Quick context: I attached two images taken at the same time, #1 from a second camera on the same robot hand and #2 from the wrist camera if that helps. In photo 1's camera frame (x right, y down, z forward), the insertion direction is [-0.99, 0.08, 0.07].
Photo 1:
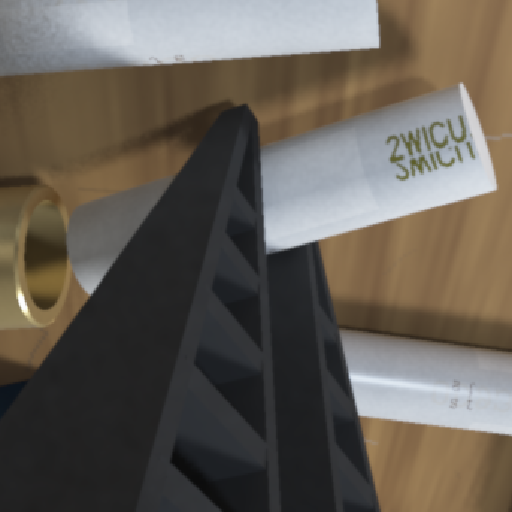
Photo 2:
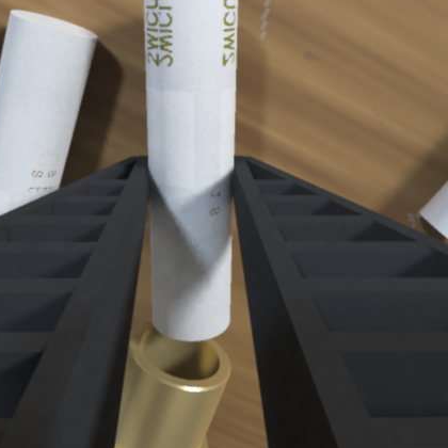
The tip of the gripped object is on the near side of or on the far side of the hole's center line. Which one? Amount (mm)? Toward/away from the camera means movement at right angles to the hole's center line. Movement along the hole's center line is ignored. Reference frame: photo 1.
near side, 0.2 mm

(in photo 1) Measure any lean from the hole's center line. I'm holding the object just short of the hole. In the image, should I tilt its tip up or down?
Up

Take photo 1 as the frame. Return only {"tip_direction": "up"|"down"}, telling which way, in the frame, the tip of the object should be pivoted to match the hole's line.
{"tip_direction": "up"}

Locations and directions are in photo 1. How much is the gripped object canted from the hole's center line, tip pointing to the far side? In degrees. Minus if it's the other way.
14

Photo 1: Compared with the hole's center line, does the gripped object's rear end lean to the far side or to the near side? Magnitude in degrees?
near side, 14°

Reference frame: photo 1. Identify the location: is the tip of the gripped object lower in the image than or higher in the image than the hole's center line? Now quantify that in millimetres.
higher, 0.2 mm

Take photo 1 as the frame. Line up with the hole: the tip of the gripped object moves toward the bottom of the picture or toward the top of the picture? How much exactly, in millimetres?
down, 0.2 mm
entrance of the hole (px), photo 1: (47, 254)
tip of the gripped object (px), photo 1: (96, 250)
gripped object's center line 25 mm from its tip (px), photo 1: (242, 206)
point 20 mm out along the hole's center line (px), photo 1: (174, 246)
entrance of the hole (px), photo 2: (180, 351)
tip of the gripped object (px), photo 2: (191, 318)
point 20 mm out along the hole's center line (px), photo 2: (211, 266)
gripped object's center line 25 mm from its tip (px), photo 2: (191, 199)
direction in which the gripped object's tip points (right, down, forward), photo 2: [0.00, 0.94, 0.34]
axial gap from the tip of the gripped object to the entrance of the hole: 7.9 mm
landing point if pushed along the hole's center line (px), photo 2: (179, 351)
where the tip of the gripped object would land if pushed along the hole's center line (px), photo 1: (46, 253)
